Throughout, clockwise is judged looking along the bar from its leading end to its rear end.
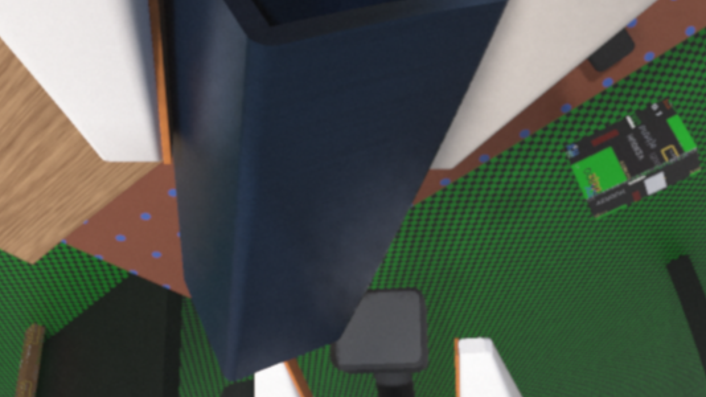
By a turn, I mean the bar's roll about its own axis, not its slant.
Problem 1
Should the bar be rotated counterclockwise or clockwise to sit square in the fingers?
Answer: Counterclockwise
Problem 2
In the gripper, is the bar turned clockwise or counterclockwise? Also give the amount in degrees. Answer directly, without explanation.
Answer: Clockwise, 22°
